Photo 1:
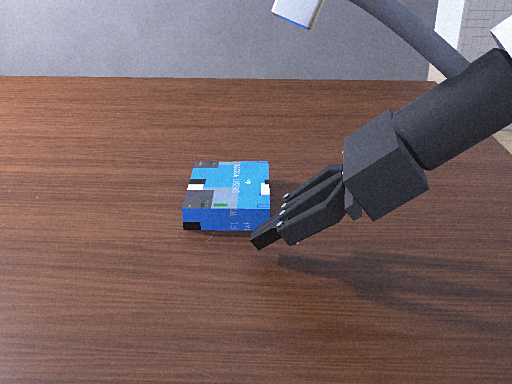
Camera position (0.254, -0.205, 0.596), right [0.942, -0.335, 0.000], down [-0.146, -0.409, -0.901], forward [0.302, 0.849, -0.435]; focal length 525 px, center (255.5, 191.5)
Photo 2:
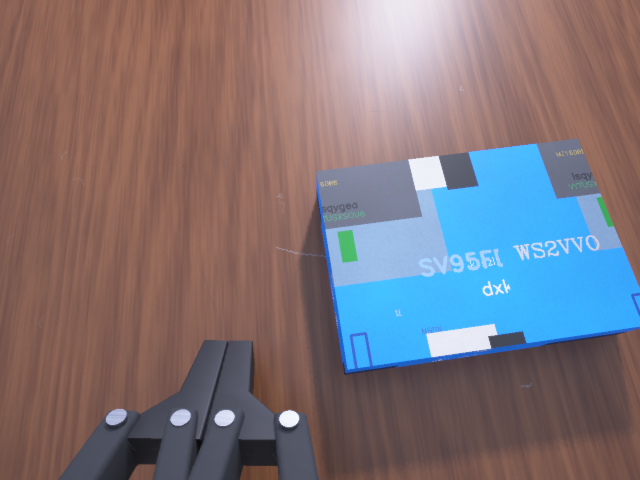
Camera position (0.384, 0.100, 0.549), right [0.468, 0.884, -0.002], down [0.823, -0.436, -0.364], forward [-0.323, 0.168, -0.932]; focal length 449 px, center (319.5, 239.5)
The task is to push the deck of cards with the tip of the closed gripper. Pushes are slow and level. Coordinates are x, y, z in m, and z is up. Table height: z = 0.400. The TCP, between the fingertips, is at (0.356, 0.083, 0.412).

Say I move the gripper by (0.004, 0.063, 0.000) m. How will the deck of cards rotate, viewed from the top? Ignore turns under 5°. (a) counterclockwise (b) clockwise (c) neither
c
